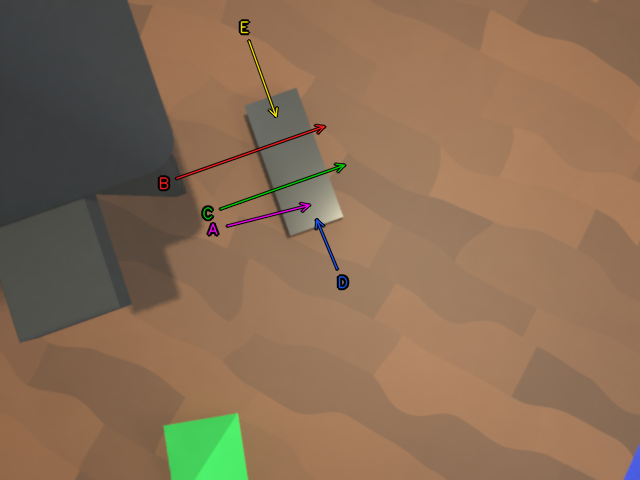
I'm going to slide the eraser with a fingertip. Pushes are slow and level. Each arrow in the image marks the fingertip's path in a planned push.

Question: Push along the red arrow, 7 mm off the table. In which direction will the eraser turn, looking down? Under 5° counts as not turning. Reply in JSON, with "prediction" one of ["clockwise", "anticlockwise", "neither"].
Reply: {"prediction": "clockwise"}

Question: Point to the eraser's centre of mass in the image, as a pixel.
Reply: [294, 164]
